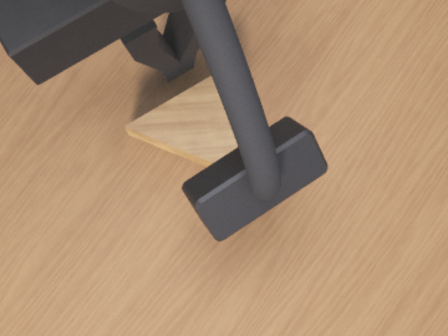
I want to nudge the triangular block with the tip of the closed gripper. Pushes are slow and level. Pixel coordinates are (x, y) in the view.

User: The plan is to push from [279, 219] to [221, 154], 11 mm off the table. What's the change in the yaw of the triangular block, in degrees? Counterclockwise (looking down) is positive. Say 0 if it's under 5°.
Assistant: 0
